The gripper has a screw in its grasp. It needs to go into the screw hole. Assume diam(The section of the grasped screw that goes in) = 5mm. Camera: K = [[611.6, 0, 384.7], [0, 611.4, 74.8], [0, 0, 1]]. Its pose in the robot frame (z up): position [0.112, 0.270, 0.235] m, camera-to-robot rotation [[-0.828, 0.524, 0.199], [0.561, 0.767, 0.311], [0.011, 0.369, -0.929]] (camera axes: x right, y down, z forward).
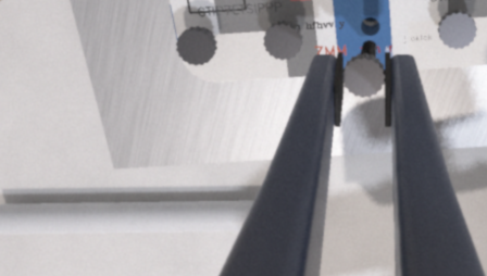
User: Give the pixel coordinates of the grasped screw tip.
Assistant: (369, 47)
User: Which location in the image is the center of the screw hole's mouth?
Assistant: (370, 26)
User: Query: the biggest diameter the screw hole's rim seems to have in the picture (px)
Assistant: 19 px
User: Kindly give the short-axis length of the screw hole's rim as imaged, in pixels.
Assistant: 18 px
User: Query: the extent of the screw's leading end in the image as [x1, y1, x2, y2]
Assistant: [362, 40, 377, 54]
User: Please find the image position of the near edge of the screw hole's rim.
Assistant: (370, 17)
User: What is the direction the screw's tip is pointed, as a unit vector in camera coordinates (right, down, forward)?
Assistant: [0.04, -0.37, 0.93]
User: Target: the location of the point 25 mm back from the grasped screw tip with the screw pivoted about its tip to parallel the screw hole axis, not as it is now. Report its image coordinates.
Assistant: (368, 76)
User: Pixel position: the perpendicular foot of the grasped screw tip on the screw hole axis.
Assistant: (370, 33)
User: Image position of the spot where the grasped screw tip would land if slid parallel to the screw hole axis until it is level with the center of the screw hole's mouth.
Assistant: (369, 39)
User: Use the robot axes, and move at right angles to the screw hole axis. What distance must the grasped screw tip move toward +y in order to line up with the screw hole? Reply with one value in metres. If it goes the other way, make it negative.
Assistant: -0.004
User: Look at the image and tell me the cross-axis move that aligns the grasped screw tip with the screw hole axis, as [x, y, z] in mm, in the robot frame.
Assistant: [-2.7, -3.6, 0.0]
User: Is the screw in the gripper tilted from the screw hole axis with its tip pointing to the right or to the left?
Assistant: Right
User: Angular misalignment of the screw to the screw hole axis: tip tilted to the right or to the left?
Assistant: Right
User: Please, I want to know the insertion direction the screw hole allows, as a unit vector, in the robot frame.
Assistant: [0.00, 0.00, -1.00]
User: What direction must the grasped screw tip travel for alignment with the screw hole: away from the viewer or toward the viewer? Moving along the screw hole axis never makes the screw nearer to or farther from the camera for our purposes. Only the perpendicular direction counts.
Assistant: Toward
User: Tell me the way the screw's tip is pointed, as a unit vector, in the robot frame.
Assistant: [-0.04, 0.03, -1.00]
